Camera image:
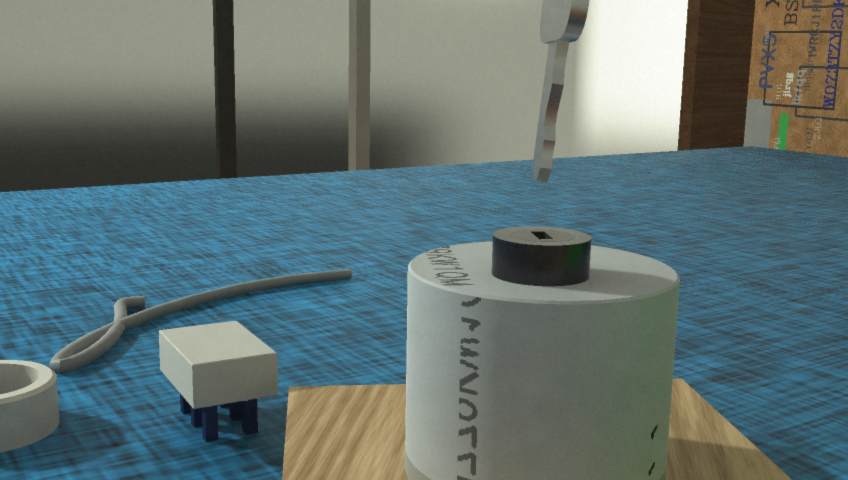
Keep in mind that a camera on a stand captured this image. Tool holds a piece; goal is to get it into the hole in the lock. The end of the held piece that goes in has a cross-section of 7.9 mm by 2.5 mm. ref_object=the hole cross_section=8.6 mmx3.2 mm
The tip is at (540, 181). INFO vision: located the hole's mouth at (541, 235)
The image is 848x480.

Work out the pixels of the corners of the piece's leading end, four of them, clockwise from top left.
(533, 180), (544, 181), (547, 182), (536, 180)

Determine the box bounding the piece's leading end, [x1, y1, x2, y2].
[533, 180, 547, 182]

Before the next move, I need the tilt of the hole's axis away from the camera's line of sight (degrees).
79

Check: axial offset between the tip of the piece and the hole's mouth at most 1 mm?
no

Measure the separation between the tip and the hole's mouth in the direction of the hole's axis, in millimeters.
11.6

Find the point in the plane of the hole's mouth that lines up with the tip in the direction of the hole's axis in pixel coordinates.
(538, 234)

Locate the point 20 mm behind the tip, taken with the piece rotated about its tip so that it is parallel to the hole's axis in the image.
(544, 86)

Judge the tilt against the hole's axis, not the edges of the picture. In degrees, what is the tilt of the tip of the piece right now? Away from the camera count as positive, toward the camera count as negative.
-5°

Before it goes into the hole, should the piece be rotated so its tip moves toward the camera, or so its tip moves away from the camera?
It should be rotated so its tip moves away from the camera.

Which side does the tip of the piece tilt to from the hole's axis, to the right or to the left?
left

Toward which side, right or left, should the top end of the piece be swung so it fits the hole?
left
